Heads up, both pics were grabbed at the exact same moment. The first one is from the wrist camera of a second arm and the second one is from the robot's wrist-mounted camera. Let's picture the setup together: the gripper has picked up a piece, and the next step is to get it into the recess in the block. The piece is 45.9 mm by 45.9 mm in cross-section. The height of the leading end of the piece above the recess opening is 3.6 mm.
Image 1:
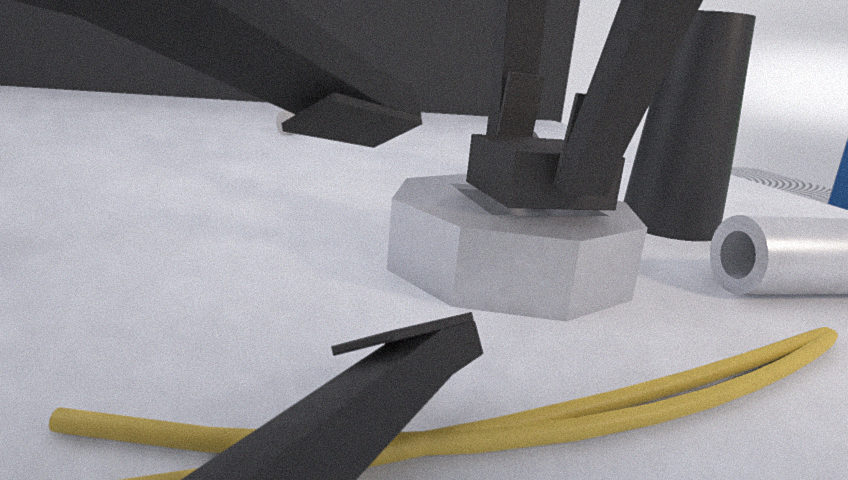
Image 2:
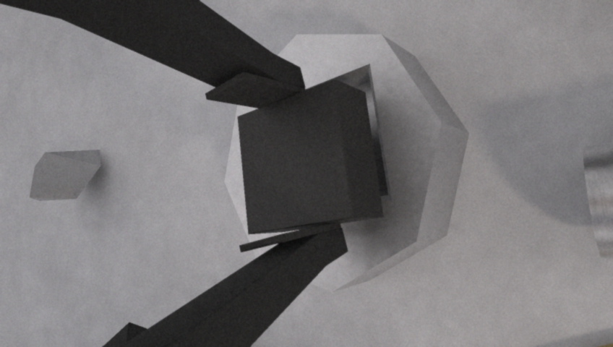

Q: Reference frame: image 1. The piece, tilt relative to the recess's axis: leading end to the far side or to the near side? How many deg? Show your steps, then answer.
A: If it were straight, the piece would be seen about 78° from end-on
It's seen about 79° from end-on
Its rear end leans 79 - 78 = 1° to the far side, so its leading end points to the near side
Final answer: 1° to the near side

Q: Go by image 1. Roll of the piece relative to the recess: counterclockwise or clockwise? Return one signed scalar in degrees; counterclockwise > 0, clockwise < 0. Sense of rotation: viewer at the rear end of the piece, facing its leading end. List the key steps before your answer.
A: Across its leading end, its midline runs from x=484, y=194 to x=585, y=197
Matched to the recess, that would run from x=485, y=194 to x=585, y=197
So it's rolled about 0°
Final answer: 0

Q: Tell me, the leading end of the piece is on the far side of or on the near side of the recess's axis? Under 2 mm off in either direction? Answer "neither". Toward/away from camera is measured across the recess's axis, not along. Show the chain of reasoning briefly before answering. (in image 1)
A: Image 1: leading end at x=536, y=195, recess at x=524, y=198
Image 2: leading end at x=322, y=166, recess at x=323, y=146
Let g be the gap along the axis, d the offset away from image 1's camera, and s the offset to the right in image 1
s ≈ 4.6 mm
In image 1 it looks 1.9 mm out along the axis: 0.98 g + 0.22 d = 1.9
In image 2 it looks 7.7 mm across the axis (down is positive): -0.99 d + 0.11 s = 7.7
Solving: g = 3.6 mm, d = -7.3 mm
Final answer: Near side

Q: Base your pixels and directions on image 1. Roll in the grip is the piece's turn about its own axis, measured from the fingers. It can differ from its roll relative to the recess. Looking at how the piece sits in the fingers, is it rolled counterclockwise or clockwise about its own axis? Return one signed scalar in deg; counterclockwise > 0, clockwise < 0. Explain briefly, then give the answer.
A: Across its leading end, its midline runs from x=484, y=194 to x=585, y=197
Square in the fingers, that would run from x=487, y=195 to x=582, y=196
So it's rolled about 5° clockwise
Final answer: -5

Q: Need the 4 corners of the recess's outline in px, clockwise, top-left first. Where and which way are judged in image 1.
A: x=455, y=184, x=548, y=187, x=603, y=214, x=494, y=213

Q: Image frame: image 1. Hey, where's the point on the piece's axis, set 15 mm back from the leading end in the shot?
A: x=541, y=159

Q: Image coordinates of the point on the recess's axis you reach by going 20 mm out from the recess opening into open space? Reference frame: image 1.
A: x=531, y=152

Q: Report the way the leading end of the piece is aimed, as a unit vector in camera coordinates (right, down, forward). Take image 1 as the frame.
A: [-0.09, 0.95, 0.28]

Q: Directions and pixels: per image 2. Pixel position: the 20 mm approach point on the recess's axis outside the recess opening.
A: x=291, y=141

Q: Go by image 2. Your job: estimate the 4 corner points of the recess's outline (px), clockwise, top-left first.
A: x=272, y=106, x=366, y=70, x=385, y=195, x=285, y=213

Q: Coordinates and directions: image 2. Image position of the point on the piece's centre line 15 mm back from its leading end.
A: x=299, y=162

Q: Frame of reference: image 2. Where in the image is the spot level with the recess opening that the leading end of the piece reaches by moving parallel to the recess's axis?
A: x=327, y=166

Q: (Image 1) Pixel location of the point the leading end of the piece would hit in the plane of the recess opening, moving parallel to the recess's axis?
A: x=535, y=204
